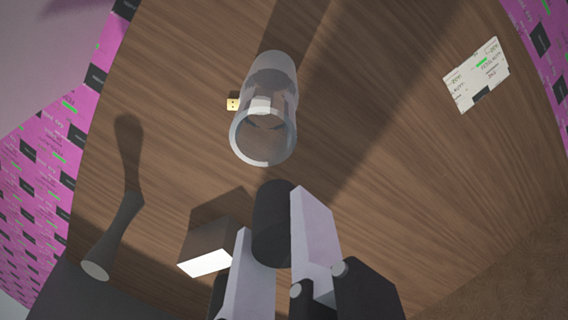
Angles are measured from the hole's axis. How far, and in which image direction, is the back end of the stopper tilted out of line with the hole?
7° to the right
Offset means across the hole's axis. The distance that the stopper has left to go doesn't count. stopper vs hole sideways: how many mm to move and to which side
10 mm, left
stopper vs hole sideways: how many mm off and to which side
10 mm, right
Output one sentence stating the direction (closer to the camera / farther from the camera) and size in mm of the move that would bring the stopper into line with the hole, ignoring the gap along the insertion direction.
Move it 28 mm closer to the camera.
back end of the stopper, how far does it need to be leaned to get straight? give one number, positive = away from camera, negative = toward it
+3°
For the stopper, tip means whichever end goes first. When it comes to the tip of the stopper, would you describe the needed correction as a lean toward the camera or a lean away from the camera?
Toward
